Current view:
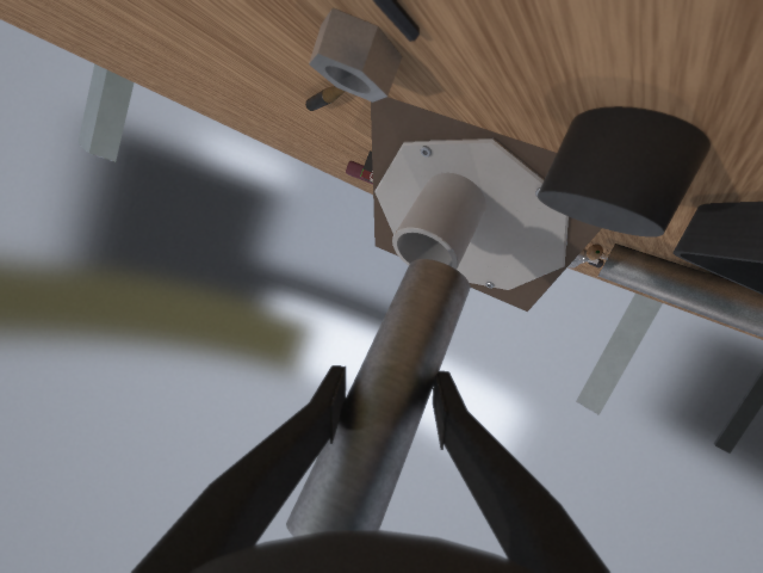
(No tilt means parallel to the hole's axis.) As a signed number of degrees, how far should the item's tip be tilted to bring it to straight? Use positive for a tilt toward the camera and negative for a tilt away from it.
-4°
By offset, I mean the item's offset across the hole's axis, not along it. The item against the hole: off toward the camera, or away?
toward the camera
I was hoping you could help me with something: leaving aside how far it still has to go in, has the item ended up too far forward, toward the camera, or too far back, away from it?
forward
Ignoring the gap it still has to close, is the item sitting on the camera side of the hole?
Yes
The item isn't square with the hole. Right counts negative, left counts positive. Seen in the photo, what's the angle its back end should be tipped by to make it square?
3°
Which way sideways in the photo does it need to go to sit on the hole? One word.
left
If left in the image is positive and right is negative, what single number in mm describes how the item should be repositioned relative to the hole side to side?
+11.6 mm
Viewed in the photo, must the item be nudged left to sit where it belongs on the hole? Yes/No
Yes
